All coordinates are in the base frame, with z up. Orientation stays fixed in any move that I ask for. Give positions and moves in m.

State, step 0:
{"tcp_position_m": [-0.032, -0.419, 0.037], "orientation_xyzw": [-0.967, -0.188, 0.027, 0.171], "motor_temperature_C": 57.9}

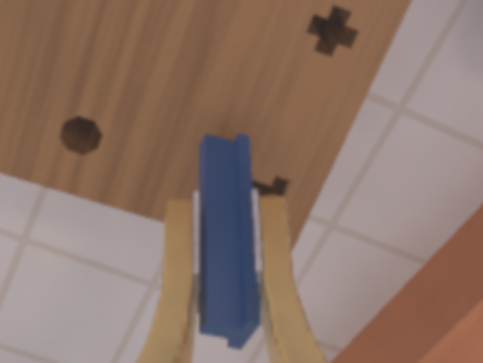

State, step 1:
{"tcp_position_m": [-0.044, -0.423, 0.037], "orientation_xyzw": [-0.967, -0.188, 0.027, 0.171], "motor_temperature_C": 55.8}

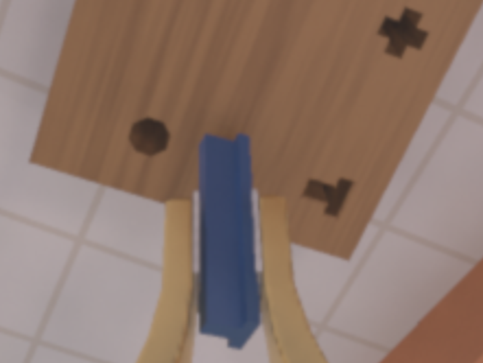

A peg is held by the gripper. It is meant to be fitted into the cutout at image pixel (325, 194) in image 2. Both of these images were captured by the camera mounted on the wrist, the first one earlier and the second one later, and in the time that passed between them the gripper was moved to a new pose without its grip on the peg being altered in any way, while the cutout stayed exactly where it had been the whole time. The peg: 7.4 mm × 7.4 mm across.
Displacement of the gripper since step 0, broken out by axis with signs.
[-0.012, -0.004, 0.000]

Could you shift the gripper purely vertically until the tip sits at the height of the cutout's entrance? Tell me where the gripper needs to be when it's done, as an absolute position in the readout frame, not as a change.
[-0.044, -0.423, 0.035]
